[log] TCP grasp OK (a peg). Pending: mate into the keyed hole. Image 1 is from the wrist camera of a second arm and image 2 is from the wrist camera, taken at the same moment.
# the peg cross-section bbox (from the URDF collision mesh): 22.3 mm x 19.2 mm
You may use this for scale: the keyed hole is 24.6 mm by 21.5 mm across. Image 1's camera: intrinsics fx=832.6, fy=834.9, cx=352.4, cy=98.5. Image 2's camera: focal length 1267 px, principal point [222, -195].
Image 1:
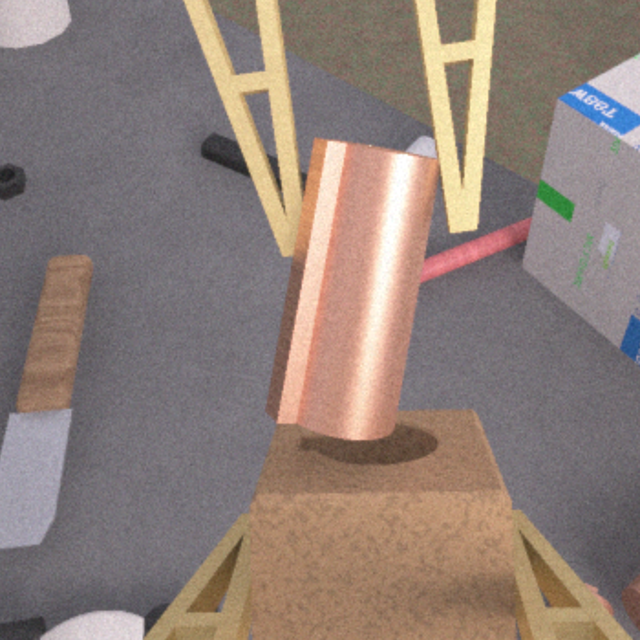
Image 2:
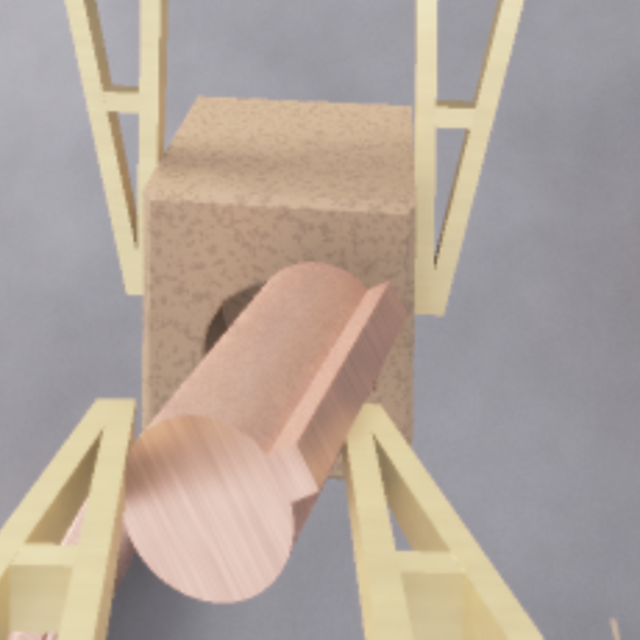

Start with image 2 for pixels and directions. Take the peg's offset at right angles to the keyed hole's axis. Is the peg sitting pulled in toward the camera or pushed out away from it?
Pulled in toward the camera, 8 mm.

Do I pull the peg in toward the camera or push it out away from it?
Push it out away from the camera, 8 mm.

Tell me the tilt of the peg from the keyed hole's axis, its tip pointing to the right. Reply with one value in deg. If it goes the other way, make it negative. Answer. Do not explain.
12

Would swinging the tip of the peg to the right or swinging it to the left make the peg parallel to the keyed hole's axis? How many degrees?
12° left

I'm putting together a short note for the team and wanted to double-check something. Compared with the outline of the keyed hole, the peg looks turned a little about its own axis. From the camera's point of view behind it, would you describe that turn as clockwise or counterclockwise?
Counterclockwise

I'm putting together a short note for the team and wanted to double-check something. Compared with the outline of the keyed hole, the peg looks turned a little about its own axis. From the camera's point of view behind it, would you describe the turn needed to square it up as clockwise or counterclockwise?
Clockwise

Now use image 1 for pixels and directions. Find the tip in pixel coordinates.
[338, 416]

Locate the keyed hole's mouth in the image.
[376, 440]

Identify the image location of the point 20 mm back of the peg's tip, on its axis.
[359, 299]

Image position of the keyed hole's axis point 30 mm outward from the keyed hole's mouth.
[372, 270]

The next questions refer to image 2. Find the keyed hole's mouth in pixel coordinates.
[277, 358]

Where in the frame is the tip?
[319, 332]

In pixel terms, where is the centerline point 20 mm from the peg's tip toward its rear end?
[277, 397]

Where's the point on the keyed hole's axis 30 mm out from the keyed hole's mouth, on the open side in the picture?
[254, 474]

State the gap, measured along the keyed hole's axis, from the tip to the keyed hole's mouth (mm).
7

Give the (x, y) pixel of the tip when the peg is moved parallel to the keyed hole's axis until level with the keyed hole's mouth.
[322, 310]

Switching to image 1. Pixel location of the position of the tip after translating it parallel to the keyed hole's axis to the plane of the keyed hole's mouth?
[339, 456]
